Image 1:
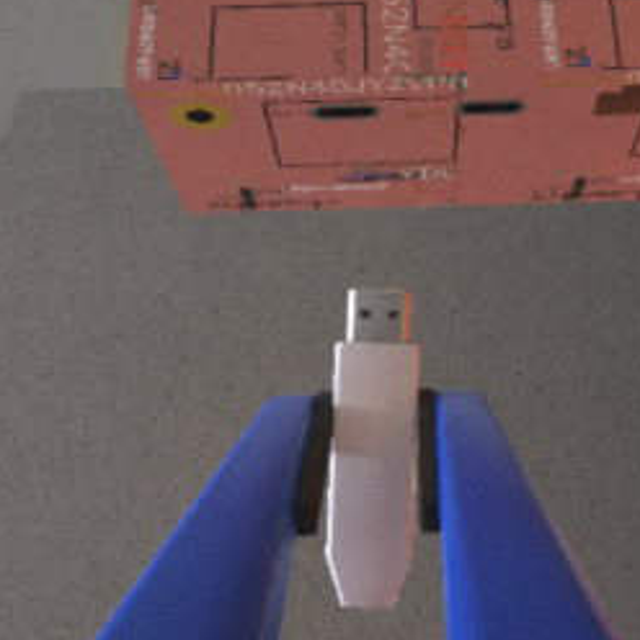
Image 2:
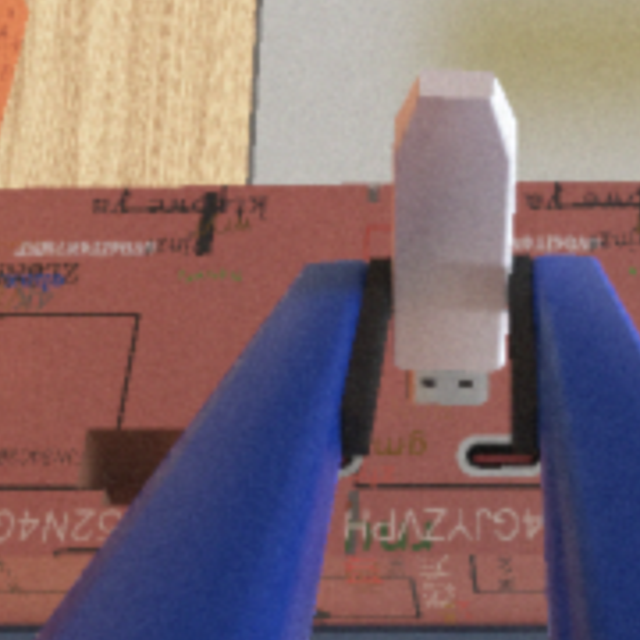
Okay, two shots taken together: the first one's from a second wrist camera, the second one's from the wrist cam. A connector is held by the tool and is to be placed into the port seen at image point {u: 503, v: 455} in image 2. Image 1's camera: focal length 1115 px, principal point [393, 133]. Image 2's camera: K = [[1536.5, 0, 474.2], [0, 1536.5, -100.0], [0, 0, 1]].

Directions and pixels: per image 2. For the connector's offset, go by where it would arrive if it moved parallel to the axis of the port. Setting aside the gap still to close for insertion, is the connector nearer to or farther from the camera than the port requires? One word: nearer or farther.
nearer

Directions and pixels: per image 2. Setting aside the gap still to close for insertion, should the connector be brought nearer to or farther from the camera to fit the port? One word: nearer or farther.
farther

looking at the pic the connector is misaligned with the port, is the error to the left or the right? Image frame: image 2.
to the left

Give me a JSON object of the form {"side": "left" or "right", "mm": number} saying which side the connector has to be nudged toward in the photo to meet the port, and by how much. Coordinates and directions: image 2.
{"side": "right", "mm": 5.5}

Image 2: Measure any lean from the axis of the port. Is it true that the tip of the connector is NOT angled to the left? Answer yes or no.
no

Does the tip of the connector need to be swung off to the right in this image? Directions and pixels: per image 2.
Yes.

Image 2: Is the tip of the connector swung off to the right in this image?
No.

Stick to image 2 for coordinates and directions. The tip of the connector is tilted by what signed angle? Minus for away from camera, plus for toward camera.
+15°

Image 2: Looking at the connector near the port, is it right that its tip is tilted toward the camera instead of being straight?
Yes
